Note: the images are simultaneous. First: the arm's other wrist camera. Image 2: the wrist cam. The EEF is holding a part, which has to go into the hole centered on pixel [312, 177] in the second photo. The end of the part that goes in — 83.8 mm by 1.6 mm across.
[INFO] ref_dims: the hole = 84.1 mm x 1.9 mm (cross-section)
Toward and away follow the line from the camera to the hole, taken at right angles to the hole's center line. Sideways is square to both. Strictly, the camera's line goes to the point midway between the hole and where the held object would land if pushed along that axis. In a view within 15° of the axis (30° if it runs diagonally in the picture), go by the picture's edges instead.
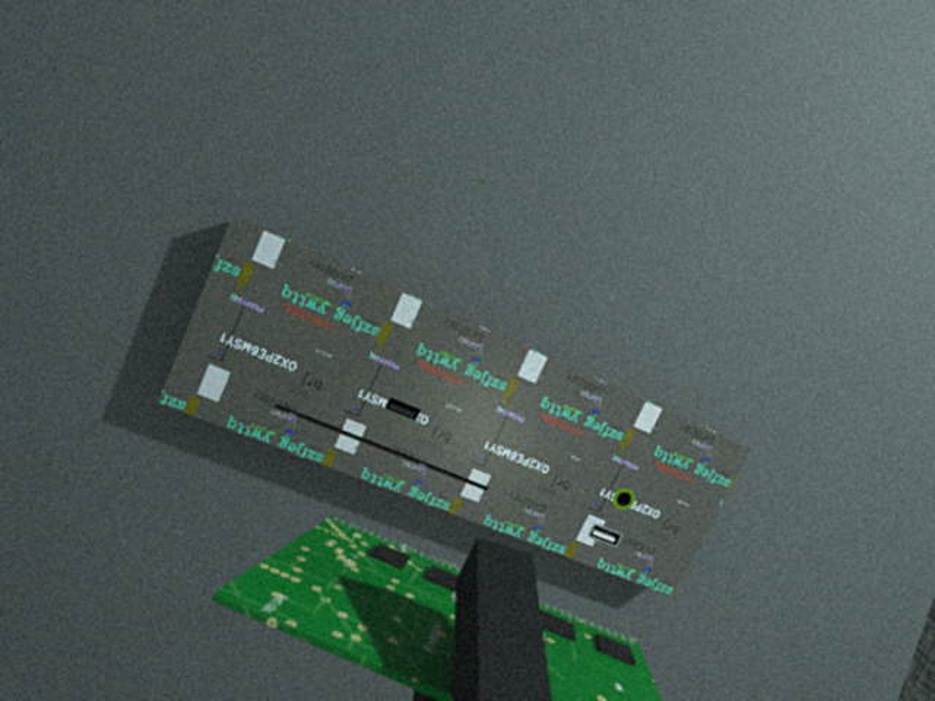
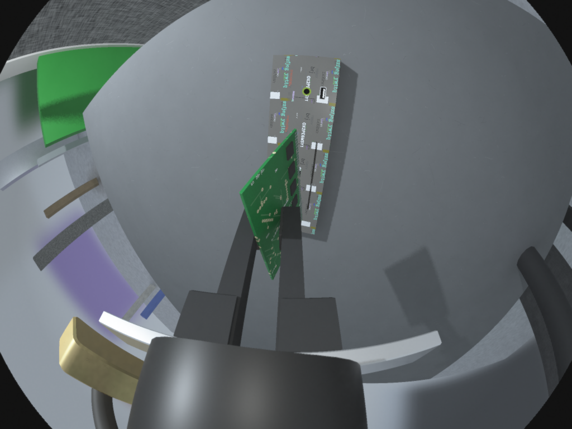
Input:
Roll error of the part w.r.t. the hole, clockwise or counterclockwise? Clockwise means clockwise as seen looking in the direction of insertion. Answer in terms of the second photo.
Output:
counterclockwise

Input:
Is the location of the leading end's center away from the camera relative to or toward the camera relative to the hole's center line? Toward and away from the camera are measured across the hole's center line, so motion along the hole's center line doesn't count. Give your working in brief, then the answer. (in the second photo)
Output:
The second photo: leading end at [299, 180], hole at [312, 177]
The first photo: leading end at [480, 578], hole at [385, 448]
Let g be the gap along the axis, d the offset away from the second photo's camera, and s the offset to the right in the second photo
s ≈ -9.0 mm
In the second photo it looks 6.1 mm out along the axis: 0.38 g + 0.92 d + 0.05 s = 6.1
In the first photo it looks 33.4 mm out along the axis: 0.32 g - 0.63 d + 0.71 s = 33.4
Solving: g = 76.3 mm, d = -24.4 mm
=> toward

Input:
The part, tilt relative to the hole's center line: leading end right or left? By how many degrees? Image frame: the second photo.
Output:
right, 1°

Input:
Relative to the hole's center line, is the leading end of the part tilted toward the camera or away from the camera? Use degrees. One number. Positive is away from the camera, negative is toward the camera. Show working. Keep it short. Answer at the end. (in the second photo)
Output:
Leading end at [299, 180]
50 mm back along its center line: [269, 232]
If it were straight, that would be at [278, 215]
The difference has a component of 22.2 px away from the camera
At about 1.4 px/mm, that's 22.2 / 1.4 = 15.9 mm
Its rear end leans asin(15.9 / 50) = 19° that way, so its leading end points toward the camera
=> -19

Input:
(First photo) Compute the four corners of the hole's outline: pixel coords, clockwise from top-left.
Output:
[280, 405], [484, 485], [482, 489], [278, 409]

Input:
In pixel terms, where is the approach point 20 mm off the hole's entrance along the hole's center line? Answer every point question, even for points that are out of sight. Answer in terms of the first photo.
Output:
[385, 468]

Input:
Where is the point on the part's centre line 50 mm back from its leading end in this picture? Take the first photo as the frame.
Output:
[456, 664]

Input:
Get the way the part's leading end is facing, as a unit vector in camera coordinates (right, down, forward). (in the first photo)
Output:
[0.10, 0.03, 0.99]

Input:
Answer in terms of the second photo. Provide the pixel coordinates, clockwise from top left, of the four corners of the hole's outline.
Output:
[315, 143], [317, 143], [308, 208], [307, 208]

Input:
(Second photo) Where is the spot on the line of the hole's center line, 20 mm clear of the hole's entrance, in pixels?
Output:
[309, 184]

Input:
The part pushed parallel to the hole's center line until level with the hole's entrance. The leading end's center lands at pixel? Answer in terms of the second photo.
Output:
[314, 155]

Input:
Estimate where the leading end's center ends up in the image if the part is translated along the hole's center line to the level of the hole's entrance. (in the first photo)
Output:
[450, 471]

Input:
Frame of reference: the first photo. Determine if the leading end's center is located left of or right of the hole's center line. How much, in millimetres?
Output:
right, 22.6 mm

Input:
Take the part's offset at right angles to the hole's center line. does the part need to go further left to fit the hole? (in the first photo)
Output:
yes
